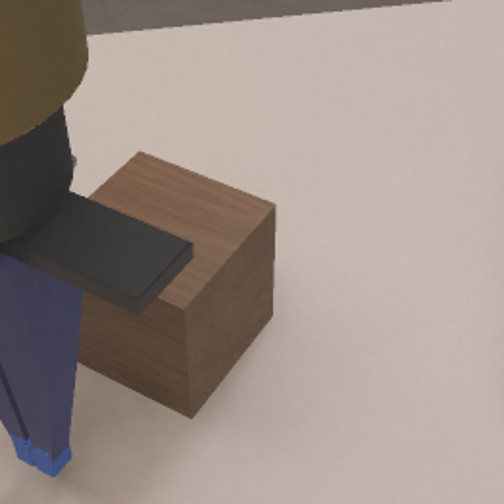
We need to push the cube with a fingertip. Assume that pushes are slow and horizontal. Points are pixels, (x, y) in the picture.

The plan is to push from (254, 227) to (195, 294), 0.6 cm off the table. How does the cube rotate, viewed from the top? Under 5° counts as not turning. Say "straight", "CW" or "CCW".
straight
